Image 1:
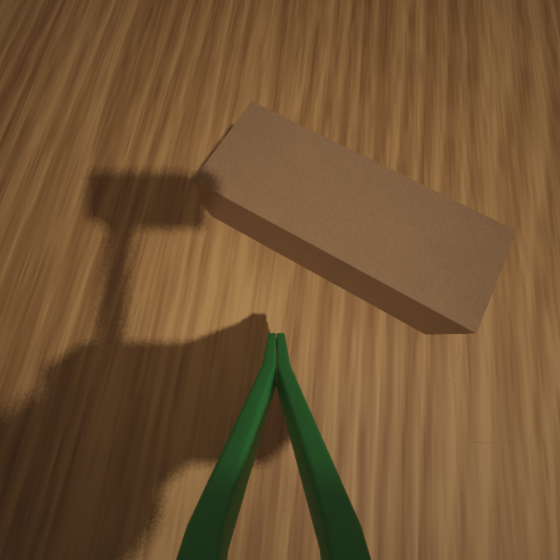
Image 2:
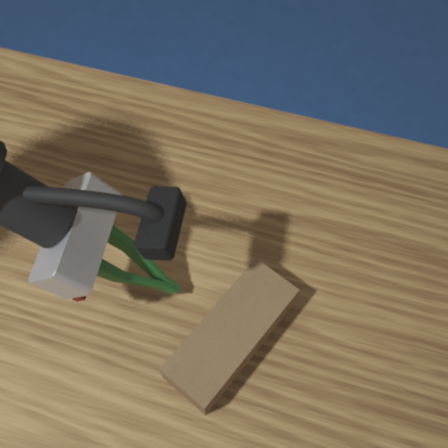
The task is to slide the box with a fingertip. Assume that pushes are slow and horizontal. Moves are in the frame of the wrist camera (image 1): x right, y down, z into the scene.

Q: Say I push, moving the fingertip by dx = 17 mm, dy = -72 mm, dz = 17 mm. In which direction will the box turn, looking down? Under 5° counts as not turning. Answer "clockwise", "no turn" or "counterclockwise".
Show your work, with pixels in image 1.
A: The push goes from (276, 344) to (306, 213).
In image 1, it goes mostly up.
The center of mass is at (342, 222).
The push's line passes left of the center of mass.
Pushing up, left of the center of mass, turns it clockwise.
Answer: clockwise
